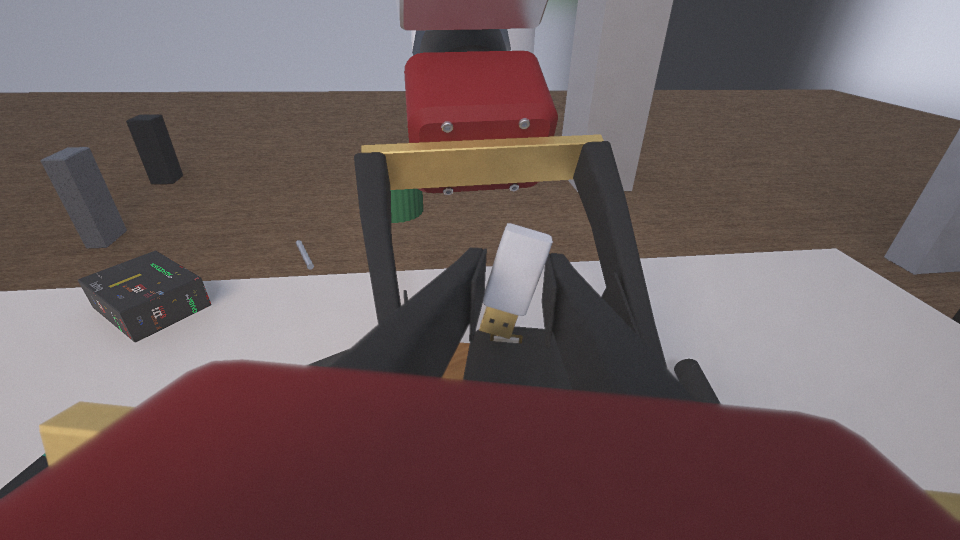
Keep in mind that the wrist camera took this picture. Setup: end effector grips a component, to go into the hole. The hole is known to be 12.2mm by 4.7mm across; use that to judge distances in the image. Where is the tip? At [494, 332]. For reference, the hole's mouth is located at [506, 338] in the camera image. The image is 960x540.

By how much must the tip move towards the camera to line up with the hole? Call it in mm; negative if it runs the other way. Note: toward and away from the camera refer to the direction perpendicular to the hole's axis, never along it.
-0.9
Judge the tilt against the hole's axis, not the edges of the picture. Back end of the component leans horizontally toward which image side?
Right
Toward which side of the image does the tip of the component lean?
Left
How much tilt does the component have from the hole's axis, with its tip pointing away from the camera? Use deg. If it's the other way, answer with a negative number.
-8
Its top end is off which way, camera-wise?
Away from the camera.
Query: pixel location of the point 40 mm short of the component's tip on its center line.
[527, 237]
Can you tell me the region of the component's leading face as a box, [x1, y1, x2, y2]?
[479, 324, 510, 339]
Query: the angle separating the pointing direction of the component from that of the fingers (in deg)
83°
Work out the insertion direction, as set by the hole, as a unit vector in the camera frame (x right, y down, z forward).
[-0.02, 0.85, 0.53]
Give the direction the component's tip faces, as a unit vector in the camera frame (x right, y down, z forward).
[-0.27, 0.87, 0.41]
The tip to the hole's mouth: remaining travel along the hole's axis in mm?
3.3 mm
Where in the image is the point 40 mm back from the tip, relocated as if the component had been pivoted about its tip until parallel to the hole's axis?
[499, 239]
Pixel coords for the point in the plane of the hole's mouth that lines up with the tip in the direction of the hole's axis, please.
[494, 338]
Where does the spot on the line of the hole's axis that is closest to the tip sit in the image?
[506, 331]
